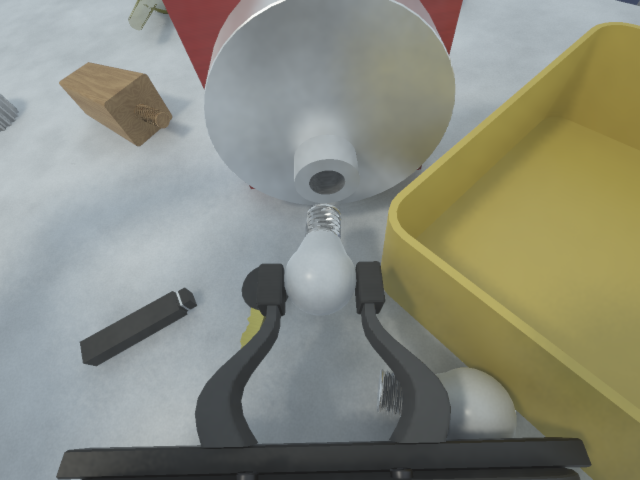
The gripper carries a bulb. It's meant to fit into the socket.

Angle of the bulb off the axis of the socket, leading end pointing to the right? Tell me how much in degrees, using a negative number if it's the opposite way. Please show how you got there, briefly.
Leading end at (324, 214)
30 mm back along its center line: (320, 279)
If it were straight, that would be at (329, 283)
The difference has a component of 8.7 px to the left
At about 2.86 px/mm, that's 8.7 / 2.86 = 3.0 mm
Its tail end leans asin(3.0 / 30) = 6° that way, so its leading end points to the right
=> +6

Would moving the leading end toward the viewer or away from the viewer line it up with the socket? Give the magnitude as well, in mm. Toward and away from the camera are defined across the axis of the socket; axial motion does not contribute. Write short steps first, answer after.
Leading end at (324, 214), socket at (327, 183)
Gap along the axis ≈ 12.2 mm
Pushed straight in, it lands at (322, 190)
Its miss has a component of 7.2 px away from the viewer
Scale that way ≈ 1.57 px/mm
Offset = 7.2 / 1.57 = 4.6 mm
=> Toward, 4.6 mm

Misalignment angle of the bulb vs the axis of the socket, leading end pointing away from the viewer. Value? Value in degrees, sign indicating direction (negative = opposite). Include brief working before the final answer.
If it were straight, the bulb would be seen about 55° from end-on
It's seen about 48° from end-on
Its tail end leans 55 - 48 = 7° toward the viewer, so its leading end points away from the viewer
=> +7
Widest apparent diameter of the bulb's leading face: 33 px
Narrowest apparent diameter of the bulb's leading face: 22 px
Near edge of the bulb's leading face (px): (323, 202)
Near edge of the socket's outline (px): (326, 170)
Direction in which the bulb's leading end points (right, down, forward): [0.05, -0.80, 0.60]
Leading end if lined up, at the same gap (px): (329, 207)
